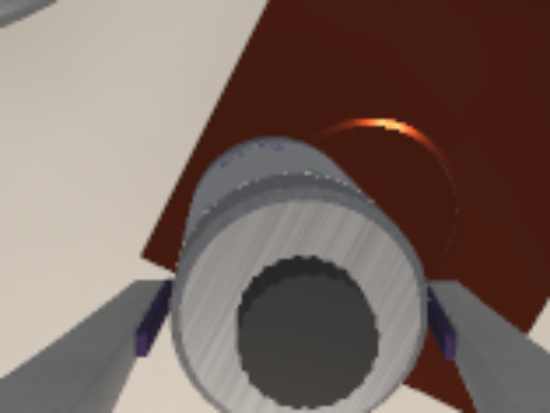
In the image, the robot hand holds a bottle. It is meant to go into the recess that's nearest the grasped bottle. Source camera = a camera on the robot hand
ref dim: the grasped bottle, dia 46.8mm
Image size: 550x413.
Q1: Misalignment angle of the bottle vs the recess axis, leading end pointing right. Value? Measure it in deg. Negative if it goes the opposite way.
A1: -3
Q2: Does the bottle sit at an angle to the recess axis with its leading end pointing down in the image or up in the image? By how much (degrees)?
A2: 0°
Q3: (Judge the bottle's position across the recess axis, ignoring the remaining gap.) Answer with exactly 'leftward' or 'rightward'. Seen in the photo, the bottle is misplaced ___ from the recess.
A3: leftward
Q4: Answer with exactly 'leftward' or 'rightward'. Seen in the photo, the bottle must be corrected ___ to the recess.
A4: rightward
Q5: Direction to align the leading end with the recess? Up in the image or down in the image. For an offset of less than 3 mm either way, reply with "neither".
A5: neither
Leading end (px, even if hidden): (273, 217)
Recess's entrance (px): (367, 215)
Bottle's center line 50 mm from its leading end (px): (286, 262)
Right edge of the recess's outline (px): (456, 214)
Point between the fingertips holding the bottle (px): (296, 288)
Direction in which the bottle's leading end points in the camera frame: [-0.10, -0.21, 0.97]
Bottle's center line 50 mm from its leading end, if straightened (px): (274, 262)
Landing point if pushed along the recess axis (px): (273, 211)
